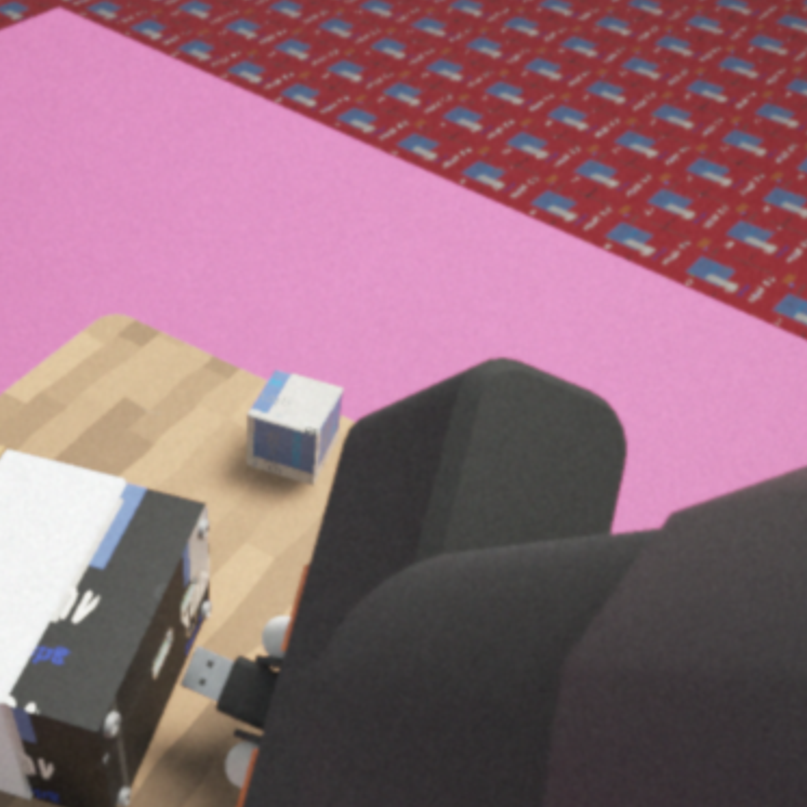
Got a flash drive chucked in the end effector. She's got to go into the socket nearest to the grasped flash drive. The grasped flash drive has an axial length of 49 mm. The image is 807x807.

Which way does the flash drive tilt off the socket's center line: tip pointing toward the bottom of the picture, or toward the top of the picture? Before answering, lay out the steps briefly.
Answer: Tip at [189, 665]
20 mm back along its center line: [254, 694]
If it were straight, that would be at [257, 685]
The difference has a component of 9.2 px toward the bottom of the picture
At about 3.69 px/mm, that's 9.2 / 3.69 = 2.5 mm
Its rear end leans asin(2.5 / 20) = 7° that way, so its tip points toward the top of the picture
=> Up

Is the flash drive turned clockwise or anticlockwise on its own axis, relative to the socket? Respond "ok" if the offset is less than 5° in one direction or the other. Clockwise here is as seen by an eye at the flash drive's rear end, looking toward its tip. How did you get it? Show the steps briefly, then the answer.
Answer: Across its tip, its midline runs from [181, 685] to [198, 646]
Matched to the socket, that would run from [179, 682] to [199, 649]
So it's rolled about 29° anticlockwise
=> Anticlockwise

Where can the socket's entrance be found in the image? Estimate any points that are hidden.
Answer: [162, 653]

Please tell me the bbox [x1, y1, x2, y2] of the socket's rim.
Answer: [154, 631, 170, 675]

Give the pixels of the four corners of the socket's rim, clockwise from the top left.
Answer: [170, 631], [170, 640], [155, 675], [154, 666]

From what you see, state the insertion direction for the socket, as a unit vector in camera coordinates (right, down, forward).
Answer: [-0.95, -0.23, 0.20]

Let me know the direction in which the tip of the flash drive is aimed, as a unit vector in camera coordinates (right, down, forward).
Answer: [-0.90, -0.34, 0.27]

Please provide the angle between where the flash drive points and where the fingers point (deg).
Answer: 61°

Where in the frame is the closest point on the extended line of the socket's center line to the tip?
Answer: [189, 661]

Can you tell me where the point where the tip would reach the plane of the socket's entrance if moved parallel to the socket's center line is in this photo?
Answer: [162, 658]
